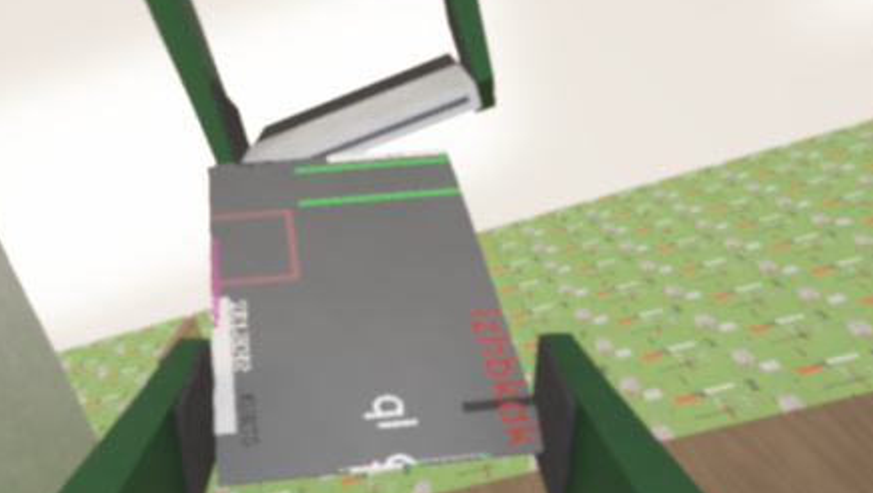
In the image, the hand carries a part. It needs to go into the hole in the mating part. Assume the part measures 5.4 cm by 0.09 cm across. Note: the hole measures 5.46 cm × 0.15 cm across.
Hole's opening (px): (353, 143)
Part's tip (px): (327, 157)
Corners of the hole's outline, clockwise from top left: (246, 181), (464, 96), (466, 103), (249, 187)
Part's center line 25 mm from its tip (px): (341, 228)
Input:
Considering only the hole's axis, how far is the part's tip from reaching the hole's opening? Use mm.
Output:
Hard to tell when looking along the axis: roughly 0 to 11 mm. A look from the side would settle it.
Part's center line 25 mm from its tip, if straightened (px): (322, 184)
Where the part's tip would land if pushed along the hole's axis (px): (328, 151)
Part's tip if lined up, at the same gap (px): (353, 148)
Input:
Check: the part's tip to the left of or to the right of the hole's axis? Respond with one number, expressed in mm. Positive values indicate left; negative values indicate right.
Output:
5.7
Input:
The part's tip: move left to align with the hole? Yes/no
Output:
No
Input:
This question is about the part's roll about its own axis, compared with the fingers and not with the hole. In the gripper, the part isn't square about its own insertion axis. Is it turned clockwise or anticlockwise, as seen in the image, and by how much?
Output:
clockwise, 2°
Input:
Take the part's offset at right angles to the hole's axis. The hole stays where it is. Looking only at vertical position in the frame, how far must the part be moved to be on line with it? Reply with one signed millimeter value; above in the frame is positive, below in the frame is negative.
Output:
+1.9 mm
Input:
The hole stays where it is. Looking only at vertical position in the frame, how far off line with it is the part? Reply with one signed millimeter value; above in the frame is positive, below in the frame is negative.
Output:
-1.9 mm
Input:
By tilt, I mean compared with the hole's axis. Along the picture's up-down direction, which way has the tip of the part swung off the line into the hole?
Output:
Upward
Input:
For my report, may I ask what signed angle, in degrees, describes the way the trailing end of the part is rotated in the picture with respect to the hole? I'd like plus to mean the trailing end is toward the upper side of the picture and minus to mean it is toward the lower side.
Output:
-22°
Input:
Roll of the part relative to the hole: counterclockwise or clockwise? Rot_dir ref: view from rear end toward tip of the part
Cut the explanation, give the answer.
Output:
Clockwise
